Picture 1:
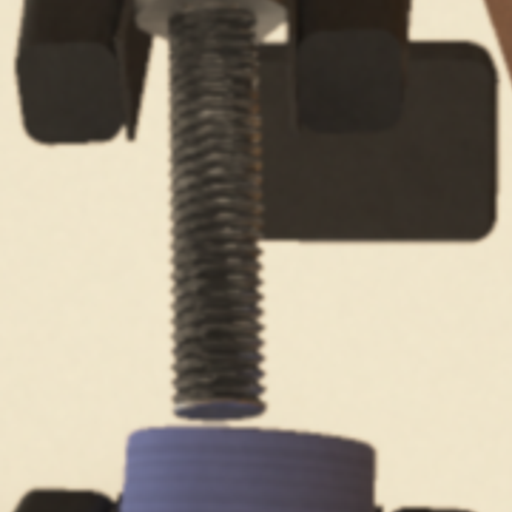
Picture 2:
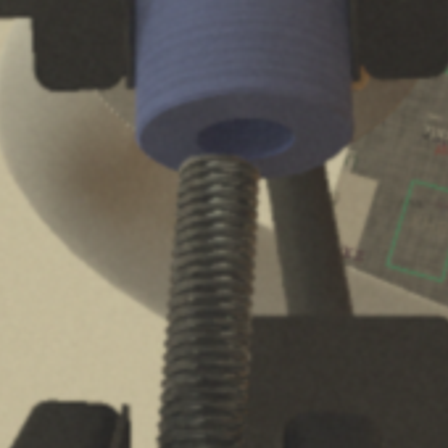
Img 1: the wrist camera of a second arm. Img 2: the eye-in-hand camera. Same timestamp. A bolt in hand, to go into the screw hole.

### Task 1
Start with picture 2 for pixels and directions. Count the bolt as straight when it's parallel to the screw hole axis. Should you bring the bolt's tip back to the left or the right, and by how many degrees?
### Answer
The left, 4.8°
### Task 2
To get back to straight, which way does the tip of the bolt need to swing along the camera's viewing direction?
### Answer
Toward the camera
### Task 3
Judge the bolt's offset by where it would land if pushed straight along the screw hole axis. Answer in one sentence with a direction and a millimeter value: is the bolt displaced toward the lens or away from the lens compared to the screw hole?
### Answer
It is displaced 3 mm away from the lens.
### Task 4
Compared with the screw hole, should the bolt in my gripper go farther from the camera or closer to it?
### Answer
It should go closer to the camera.
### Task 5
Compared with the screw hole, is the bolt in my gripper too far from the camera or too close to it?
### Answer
It's too far from the camera.
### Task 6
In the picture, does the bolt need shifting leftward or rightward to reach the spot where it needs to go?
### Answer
It needs shifting rightward.
